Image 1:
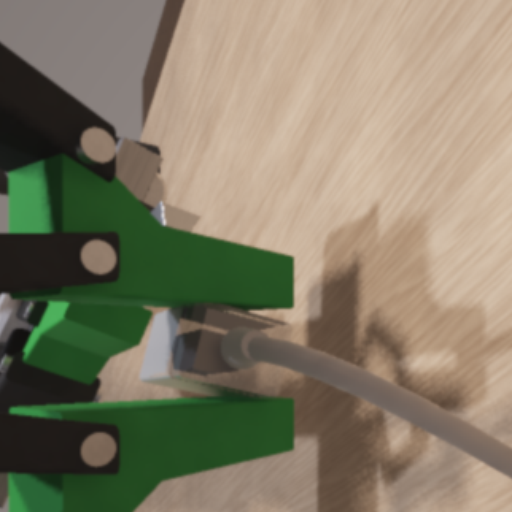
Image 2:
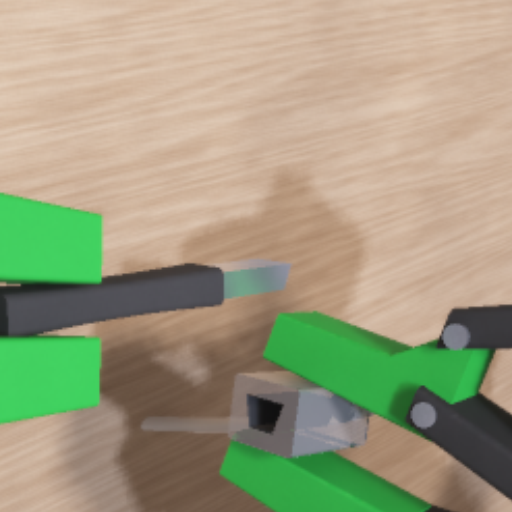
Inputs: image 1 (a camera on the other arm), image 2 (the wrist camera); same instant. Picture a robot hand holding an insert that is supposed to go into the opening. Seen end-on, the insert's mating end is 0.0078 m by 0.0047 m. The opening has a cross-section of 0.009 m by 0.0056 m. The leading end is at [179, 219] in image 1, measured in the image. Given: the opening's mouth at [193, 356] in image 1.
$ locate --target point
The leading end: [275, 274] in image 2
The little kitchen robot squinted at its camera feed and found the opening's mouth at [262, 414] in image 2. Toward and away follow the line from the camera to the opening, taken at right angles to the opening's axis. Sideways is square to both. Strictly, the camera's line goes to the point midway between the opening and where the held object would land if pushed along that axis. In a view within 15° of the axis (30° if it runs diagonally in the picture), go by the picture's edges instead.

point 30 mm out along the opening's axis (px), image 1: [149, 364]
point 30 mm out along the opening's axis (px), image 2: [133, 429]
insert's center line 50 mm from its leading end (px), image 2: [12, 310]
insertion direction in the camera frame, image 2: [0.58, 0.02, 0.81]
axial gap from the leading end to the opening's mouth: 8.4 mm
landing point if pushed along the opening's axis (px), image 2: [306, 276]
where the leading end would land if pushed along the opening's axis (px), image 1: [193, 210]
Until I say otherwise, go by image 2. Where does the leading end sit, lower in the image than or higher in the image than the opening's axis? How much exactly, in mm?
higher, 25.2 mm
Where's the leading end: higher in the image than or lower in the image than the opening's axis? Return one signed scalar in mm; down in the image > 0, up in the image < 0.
-25.2
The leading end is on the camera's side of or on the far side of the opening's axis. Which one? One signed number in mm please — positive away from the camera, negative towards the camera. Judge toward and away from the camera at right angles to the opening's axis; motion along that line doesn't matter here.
-11.4
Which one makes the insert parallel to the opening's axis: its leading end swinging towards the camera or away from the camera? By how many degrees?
away, 1°
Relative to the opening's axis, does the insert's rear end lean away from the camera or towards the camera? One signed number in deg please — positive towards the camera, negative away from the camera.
-1
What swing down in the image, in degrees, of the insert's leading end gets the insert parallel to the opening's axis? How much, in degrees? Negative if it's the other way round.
8
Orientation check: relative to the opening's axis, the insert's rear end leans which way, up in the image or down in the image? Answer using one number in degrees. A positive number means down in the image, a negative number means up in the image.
8
